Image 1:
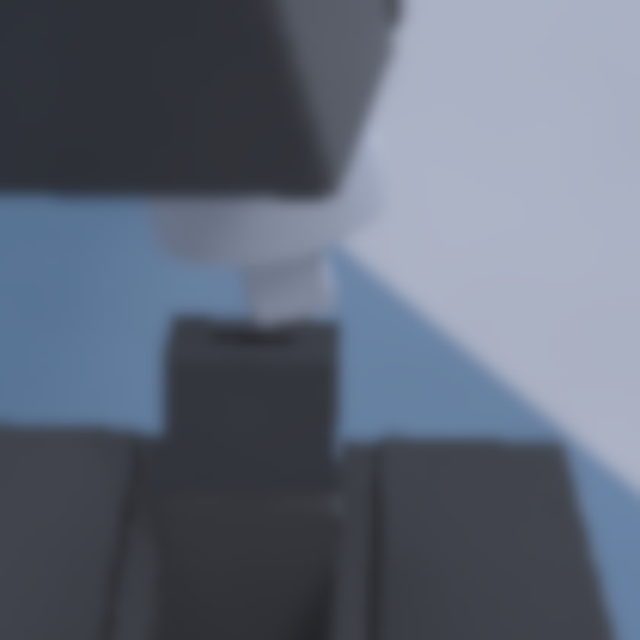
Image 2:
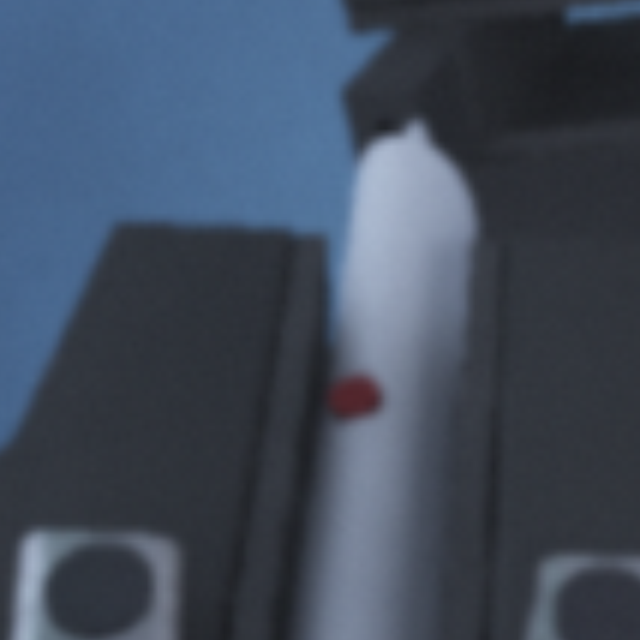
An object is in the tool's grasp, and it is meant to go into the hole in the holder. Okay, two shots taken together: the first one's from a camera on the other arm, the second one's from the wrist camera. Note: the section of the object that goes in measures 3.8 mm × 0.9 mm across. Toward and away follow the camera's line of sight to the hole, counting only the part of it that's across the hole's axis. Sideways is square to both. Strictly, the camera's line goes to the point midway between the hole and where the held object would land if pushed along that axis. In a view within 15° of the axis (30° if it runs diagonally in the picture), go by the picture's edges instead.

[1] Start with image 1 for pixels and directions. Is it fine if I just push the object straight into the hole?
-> No. Swing the object's rear end 12 degrees right and 18 degrees to the far side, pivoting on its leading end. Turn it 3 degrees clockwise, as seen from its rear end. Shift the object 1.9 mm left and 4.2 mm to the far side. Then slide it straight in.
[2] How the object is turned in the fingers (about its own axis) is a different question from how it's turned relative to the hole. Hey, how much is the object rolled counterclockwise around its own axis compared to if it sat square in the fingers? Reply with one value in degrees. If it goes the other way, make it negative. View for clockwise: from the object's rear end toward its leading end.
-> +17
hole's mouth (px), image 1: (253, 338)
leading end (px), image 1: (294, 312)
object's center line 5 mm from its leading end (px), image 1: (272, 222)
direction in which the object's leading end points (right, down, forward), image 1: [0.18, 0.85, 0.50]
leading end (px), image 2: (423, 146)
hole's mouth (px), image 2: (389, 150)
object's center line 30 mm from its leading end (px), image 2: (382, 549)
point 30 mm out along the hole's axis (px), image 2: (140, 449)
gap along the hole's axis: 3.0 mm
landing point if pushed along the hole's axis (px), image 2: (443, 121)
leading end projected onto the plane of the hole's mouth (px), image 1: (293, 377)
